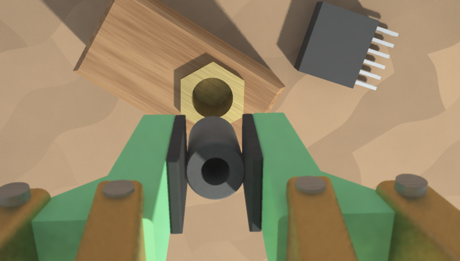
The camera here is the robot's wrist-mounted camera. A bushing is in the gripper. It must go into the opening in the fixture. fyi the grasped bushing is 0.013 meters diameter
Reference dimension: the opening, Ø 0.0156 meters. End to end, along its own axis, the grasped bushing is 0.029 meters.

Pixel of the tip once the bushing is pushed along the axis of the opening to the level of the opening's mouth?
(212, 101)
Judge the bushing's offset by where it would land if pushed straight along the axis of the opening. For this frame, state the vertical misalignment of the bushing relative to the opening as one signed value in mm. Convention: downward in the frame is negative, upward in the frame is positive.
-1.3 mm
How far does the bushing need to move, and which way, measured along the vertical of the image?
1.3 mm toward the top
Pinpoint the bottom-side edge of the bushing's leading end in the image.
(212, 162)
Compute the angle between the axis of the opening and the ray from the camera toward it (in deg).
11.6 degrees
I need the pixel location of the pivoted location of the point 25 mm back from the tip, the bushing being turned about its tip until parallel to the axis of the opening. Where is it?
(212, 171)
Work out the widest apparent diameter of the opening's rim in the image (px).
41 px
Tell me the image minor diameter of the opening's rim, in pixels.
40 px
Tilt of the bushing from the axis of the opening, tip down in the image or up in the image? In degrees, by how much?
Down, 2.7 degrees
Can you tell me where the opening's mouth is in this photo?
(212, 98)
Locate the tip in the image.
(212, 139)
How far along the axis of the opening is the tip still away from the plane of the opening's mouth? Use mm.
Hard to tell from nearly end-on: probably 47 to 66 mm. A look from the side would help.
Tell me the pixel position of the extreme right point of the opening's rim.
(233, 98)
